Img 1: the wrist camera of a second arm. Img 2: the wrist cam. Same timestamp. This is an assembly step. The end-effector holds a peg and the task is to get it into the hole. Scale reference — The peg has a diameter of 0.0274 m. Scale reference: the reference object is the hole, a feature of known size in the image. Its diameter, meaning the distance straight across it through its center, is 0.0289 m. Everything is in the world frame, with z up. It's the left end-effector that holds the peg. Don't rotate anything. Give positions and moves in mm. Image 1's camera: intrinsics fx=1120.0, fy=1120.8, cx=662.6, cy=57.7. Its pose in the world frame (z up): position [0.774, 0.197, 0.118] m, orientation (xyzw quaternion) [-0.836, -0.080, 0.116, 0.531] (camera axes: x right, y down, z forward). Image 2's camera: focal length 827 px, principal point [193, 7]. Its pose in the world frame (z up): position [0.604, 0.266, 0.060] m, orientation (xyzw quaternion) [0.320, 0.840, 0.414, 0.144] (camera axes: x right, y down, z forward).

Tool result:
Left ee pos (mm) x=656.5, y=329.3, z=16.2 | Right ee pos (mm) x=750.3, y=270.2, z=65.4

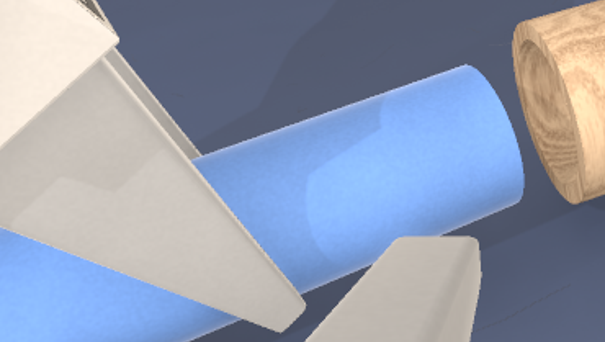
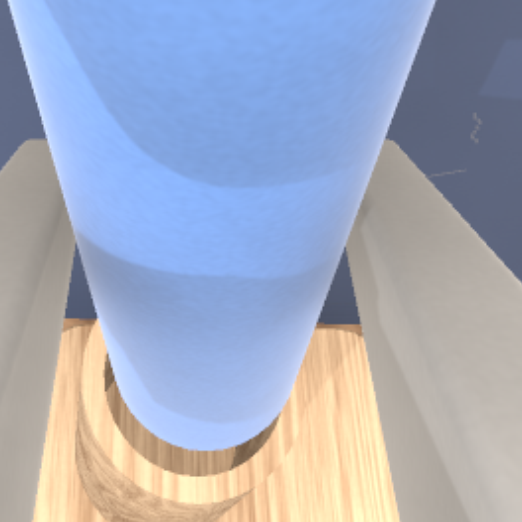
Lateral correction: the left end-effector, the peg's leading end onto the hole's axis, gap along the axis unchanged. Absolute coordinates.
x=656.3, y=329.5, z=16.7
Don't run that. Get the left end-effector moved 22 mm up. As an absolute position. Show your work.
Now at x=656.5, y=329.3, z=16.2
Move by x=0.0, y=0.0, z=22.0
x: 656.5 + 0.0 = 656.5
y: 329.3 + 0.0 = 329.3
z: 16.2 + 22.0 = 38.2
Final answer: x=656.5, y=329.3, z=38.2
